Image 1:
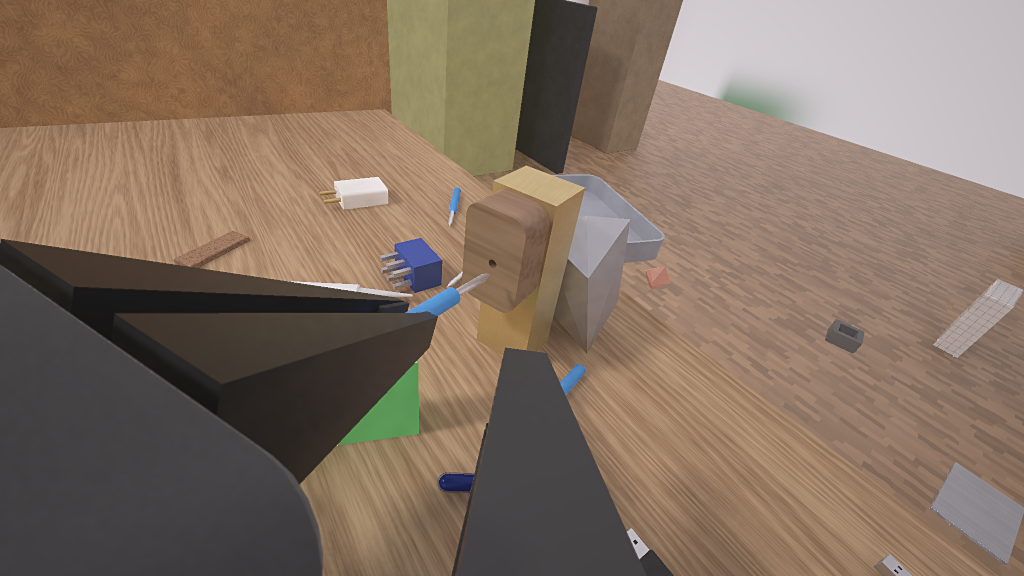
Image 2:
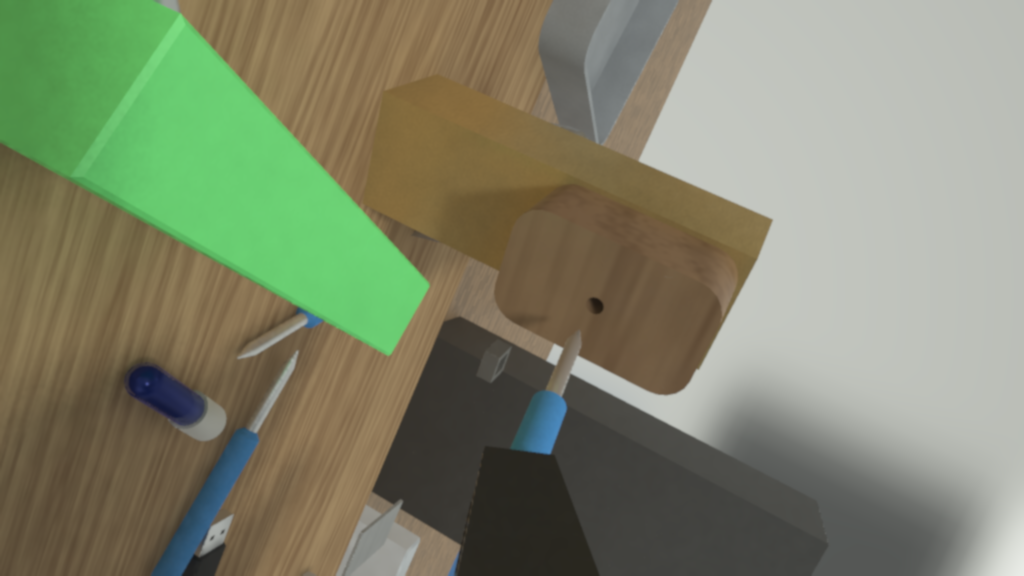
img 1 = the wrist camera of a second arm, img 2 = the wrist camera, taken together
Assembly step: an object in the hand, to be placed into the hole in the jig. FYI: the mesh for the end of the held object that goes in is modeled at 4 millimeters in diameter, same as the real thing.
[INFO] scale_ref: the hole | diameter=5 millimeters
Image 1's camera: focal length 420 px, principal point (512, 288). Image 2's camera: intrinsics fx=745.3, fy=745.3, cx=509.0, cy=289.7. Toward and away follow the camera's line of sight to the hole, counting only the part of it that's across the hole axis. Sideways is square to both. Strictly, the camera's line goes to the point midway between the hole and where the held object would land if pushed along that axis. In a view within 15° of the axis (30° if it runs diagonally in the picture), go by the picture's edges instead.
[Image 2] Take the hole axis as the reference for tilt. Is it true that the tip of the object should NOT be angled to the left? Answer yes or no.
yes
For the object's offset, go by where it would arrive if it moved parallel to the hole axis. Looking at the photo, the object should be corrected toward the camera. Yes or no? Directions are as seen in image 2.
Yes
